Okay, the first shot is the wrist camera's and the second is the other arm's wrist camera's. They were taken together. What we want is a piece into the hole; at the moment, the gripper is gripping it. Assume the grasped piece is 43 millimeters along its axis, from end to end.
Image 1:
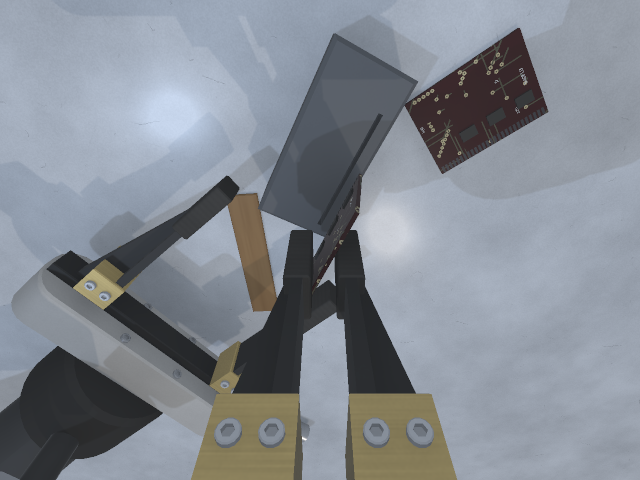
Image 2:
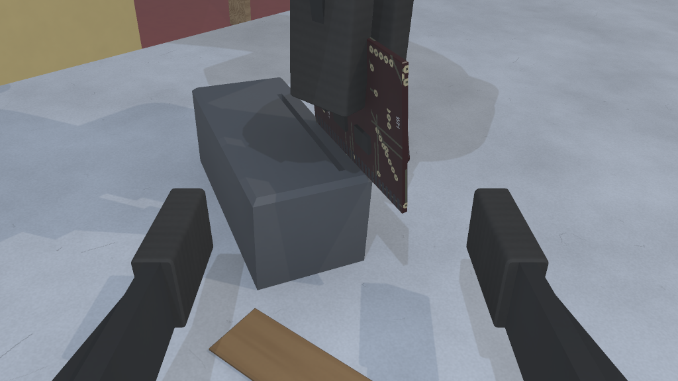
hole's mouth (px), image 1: (347, 174)
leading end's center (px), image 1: (332, 224)
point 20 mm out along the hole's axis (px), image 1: (350, 192)
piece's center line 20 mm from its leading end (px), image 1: (328, 245)
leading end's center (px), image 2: (355, 161)
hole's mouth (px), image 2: (307, 127)
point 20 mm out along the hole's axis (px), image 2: (308, 71)
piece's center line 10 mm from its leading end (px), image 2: (353, 133)
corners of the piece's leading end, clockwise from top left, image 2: (316, 122), (321, 121), (405, 210), (400, 212)
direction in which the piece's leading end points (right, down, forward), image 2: [0.07, 0.78, 0.62]
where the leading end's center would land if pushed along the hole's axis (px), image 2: (355, 162)
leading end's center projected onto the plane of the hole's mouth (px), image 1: (332, 224)
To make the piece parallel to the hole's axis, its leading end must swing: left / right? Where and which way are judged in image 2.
left
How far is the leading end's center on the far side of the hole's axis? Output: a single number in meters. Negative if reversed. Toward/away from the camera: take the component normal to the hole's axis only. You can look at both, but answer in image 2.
-0.0203
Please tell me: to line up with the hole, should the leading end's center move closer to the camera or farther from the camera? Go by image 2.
farther
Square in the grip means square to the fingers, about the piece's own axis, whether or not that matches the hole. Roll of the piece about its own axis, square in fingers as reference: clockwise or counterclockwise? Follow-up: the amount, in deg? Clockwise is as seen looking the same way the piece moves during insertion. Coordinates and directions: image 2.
25.0 degrees clockwise
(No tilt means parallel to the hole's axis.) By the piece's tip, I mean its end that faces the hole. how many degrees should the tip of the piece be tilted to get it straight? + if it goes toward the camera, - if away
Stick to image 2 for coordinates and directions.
+3.5°
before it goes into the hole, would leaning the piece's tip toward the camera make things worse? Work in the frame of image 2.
no
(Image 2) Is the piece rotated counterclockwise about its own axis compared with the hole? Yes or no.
yes
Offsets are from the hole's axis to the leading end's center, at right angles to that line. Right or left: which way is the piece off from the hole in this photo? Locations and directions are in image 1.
It's off to the left.
